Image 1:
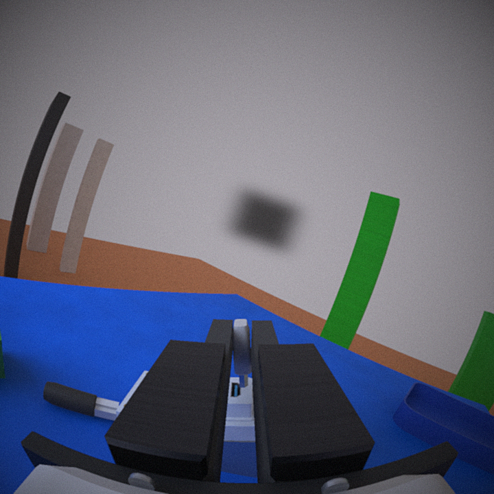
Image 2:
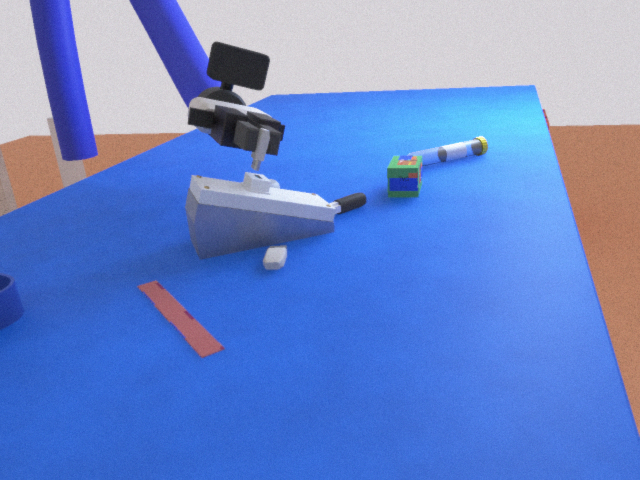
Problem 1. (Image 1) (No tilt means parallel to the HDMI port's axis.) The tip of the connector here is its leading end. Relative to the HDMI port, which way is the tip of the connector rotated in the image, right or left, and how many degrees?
Right, 3 degrees

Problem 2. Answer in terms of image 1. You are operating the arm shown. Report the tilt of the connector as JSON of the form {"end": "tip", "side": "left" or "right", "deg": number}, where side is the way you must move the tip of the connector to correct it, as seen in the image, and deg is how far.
{"end": "tip", "side": "left", "deg": 3}

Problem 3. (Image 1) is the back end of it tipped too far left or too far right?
left

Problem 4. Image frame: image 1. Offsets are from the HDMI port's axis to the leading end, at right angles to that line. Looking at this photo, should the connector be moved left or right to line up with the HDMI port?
It should be moved left.

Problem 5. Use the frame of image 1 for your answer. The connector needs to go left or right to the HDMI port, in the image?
Left
